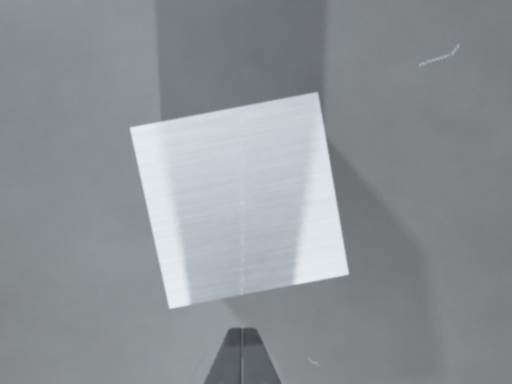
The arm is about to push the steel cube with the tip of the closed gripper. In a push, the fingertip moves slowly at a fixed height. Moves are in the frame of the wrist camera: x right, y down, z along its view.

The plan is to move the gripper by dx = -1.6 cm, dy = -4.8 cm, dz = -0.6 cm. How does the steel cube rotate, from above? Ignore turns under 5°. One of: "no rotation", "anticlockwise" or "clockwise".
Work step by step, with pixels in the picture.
The push goes from (242, 332) to (197, 201).
In the picture, it goes mostly up.
The center of mass is at (242, 191).
The push's line passes left of the center of mass.
Pushing up, left of the center of mass, turns it clockwise.
Answer: clockwise

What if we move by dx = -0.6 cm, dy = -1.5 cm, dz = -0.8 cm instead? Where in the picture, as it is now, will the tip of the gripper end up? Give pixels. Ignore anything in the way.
(223, 296)

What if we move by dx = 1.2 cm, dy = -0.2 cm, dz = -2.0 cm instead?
(276, 342)
